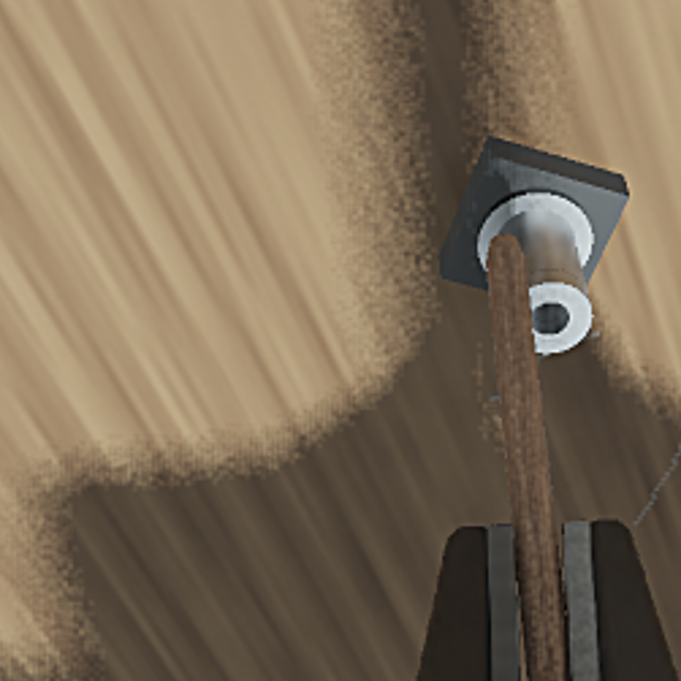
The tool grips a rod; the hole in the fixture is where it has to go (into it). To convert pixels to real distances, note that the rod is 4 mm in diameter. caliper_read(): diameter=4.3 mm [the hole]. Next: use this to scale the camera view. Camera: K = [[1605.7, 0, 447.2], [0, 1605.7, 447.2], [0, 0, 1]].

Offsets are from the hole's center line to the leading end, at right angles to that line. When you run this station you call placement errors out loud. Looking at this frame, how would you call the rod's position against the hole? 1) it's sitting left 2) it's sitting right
1
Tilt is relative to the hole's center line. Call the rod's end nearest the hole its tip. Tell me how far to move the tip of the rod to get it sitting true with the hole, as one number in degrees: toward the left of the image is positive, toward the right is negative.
3°
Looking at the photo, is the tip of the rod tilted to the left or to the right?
To the right.
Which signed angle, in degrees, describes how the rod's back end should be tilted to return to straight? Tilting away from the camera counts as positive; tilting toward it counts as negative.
-22°
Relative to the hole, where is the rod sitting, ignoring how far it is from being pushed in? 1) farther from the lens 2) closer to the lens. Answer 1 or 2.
2
